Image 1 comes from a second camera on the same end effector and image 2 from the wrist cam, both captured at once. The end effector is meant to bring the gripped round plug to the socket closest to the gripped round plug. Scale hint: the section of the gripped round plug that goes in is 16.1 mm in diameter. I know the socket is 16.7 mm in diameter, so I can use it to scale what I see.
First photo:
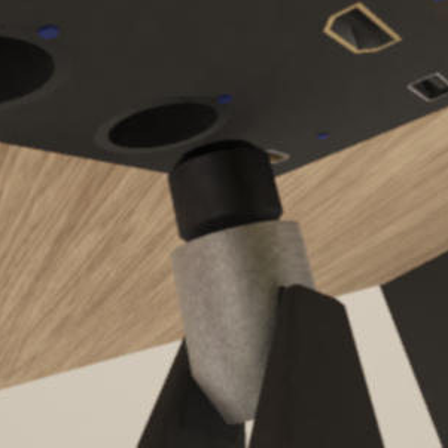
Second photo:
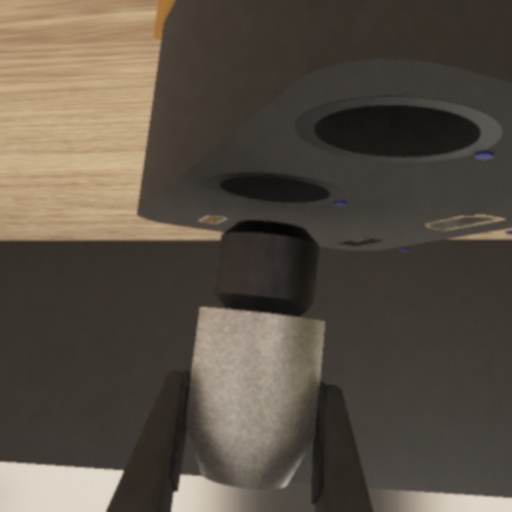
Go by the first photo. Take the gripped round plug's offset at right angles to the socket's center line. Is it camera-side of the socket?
No.
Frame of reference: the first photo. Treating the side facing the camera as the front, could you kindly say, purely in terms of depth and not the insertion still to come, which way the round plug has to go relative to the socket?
Toward the front
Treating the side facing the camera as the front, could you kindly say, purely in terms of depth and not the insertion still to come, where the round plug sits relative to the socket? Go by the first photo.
Behind it
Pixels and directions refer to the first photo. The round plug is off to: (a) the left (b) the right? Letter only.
b
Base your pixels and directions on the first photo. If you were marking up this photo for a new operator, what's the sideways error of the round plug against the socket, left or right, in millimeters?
Right, 6.7 mm
